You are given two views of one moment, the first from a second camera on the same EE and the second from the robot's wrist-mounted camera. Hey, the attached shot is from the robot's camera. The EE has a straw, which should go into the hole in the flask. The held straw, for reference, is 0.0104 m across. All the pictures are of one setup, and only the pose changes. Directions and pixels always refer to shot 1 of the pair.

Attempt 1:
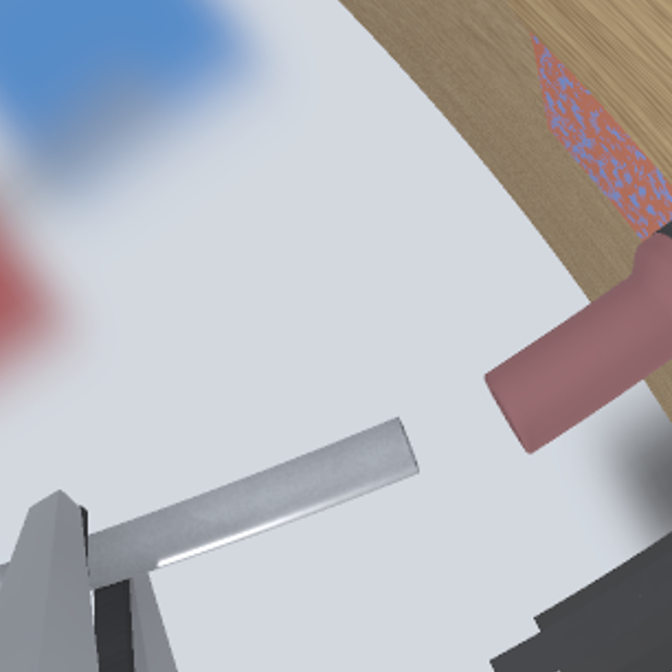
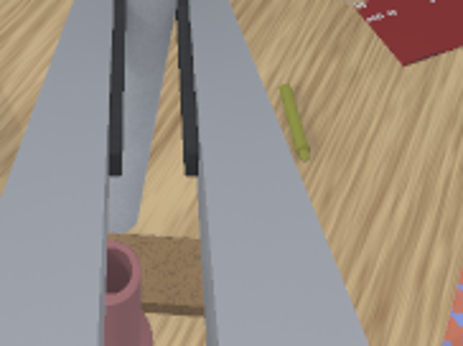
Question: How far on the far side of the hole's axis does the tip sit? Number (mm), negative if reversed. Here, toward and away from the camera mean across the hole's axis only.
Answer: +1.9
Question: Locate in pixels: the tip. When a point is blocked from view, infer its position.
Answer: (409, 444)
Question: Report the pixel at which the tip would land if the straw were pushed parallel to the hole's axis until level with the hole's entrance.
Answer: (491, 392)
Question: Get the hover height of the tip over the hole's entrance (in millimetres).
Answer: 16.7 mm

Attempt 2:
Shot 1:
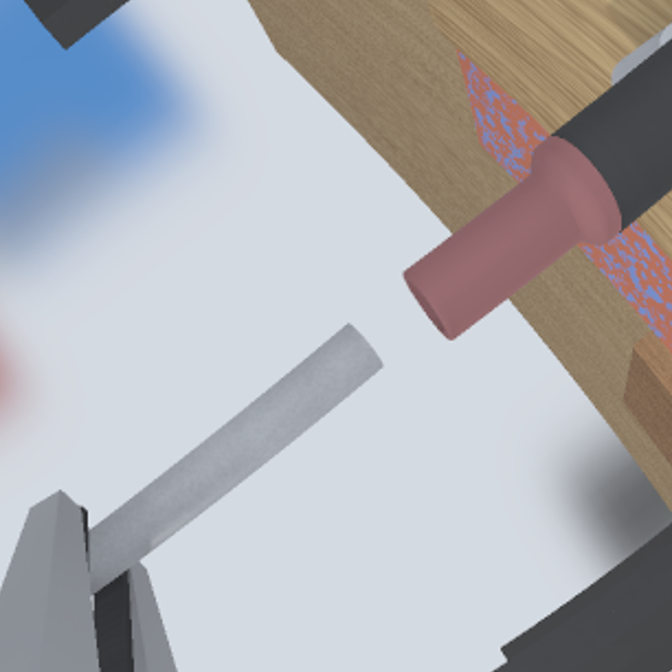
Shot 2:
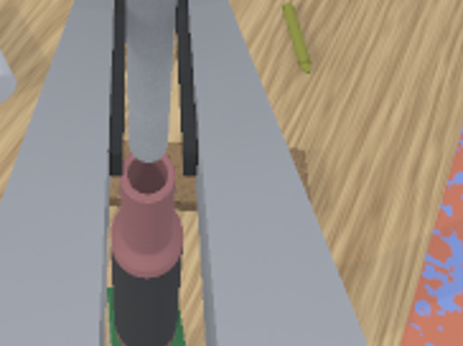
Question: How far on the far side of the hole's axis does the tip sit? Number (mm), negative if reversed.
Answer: +1.2
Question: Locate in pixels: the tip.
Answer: (365, 345)
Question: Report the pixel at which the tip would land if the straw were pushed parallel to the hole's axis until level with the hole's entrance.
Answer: (422, 303)
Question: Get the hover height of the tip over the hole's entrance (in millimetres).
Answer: 13.2 mm

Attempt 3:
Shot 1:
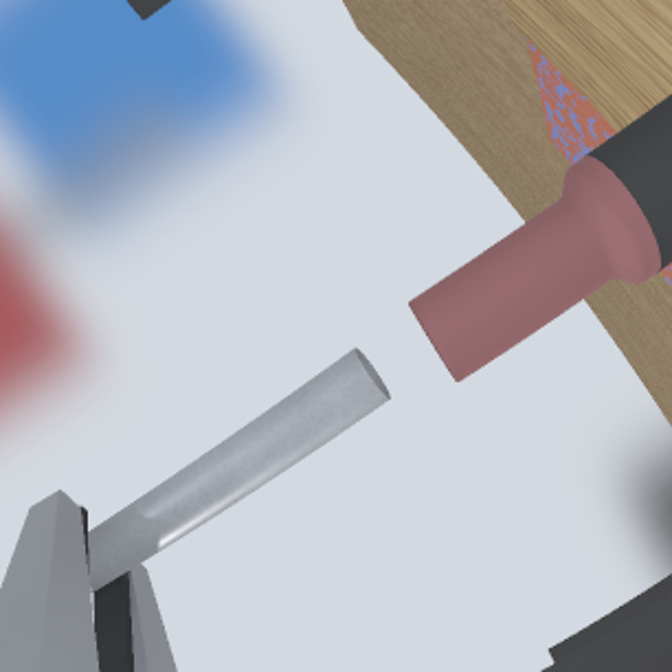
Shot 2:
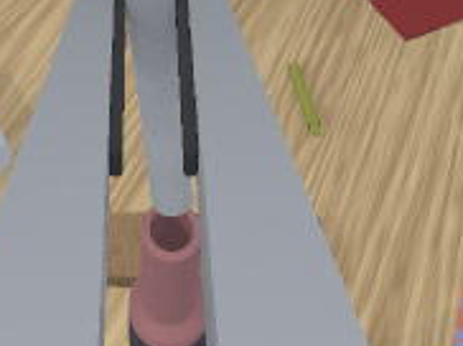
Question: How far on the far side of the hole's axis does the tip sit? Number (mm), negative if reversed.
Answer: +1.5
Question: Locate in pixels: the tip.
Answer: (372, 373)
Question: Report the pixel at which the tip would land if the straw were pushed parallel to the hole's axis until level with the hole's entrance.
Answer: (428, 337)
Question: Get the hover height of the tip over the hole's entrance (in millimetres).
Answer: 11.0 mm

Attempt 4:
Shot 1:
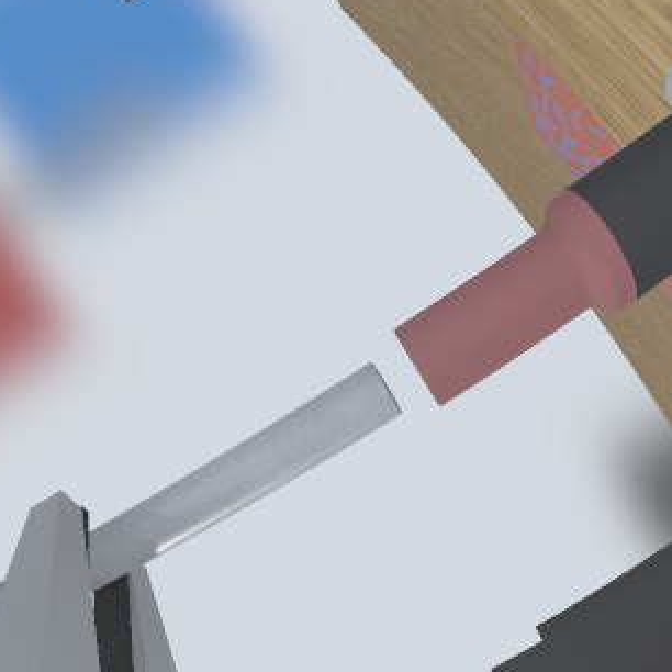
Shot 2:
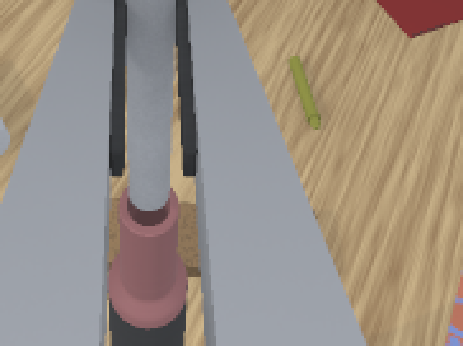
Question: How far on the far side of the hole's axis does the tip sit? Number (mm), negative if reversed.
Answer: 0.0
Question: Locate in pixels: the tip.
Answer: (386, 387)
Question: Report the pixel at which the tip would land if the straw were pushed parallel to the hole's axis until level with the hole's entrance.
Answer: (416, 368)
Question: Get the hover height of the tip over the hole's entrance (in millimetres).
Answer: 6.1 mm

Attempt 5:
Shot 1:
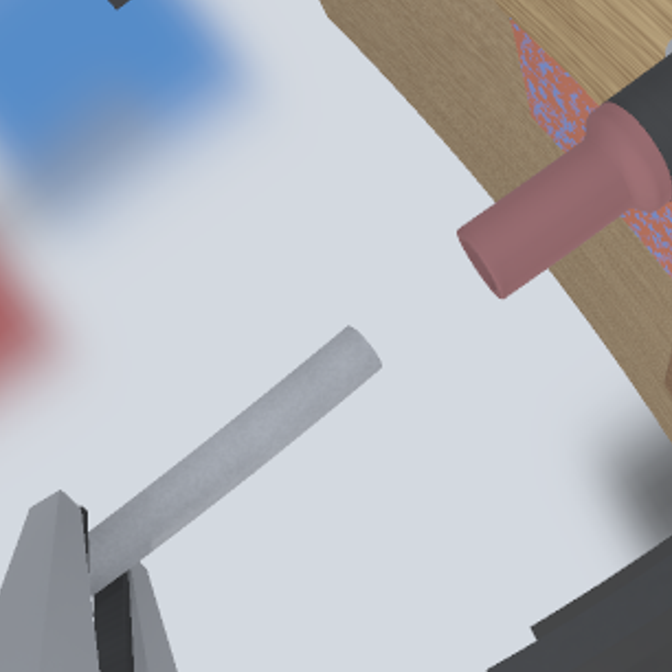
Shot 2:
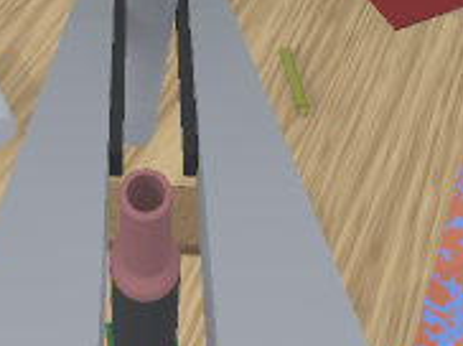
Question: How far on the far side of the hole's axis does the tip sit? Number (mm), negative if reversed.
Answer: +4.0
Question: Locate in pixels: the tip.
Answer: (364, 346)
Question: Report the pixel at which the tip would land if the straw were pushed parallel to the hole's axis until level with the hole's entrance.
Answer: (478, 269)
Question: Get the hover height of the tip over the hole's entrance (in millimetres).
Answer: 26.6 mm
